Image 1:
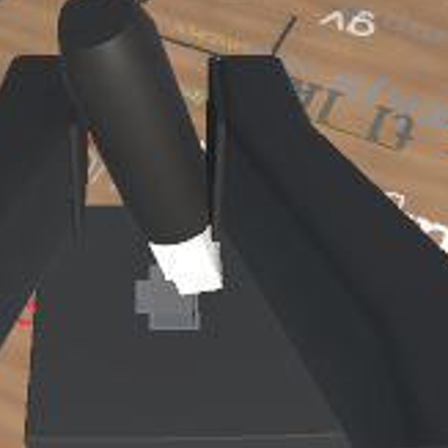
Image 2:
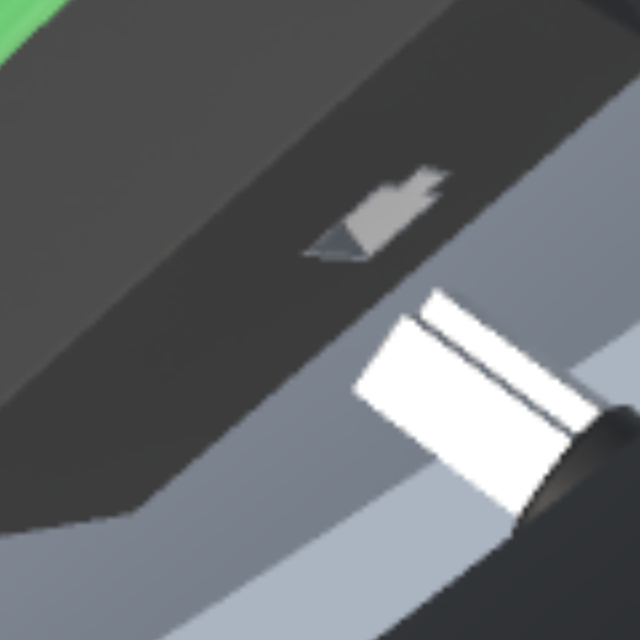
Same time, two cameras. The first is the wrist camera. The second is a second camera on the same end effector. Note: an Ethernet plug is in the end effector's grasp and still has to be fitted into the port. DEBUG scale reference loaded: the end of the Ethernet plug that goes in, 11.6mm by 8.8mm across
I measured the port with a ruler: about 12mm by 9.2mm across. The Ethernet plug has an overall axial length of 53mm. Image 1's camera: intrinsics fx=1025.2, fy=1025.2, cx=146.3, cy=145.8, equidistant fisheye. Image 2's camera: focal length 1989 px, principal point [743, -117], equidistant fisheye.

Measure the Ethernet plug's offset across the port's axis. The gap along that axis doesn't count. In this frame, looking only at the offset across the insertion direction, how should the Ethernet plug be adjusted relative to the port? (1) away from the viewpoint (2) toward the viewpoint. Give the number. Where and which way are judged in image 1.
2

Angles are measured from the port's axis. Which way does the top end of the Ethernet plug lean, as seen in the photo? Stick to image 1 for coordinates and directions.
Left

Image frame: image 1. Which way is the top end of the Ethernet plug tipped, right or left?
It's tipped left.

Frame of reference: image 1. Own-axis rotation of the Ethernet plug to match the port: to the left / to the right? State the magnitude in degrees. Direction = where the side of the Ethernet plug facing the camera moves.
Left, 0.2°
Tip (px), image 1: [200, 262]
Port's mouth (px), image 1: [173, 296]
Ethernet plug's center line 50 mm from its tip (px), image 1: [102, 34]
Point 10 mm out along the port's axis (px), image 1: [173, 261]
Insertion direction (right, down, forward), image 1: [0.03, 0.67, 0.74]
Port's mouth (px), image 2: [374, 223]
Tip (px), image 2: [403, 349]
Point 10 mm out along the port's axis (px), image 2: [457, 329]
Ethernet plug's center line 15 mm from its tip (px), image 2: [567, 472]
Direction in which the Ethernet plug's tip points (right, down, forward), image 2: [-0.81, -0.53, 0.25]
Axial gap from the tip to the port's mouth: 8 mm
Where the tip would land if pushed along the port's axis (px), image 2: [335, 261]
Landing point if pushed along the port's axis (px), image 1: [199, 292]

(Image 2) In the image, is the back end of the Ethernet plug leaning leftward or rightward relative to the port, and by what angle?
Rightward, 14.5°

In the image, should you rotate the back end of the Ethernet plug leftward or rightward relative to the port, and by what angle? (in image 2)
Leftward, 14.5°

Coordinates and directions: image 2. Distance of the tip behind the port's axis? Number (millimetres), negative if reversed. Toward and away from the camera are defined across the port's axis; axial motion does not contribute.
2
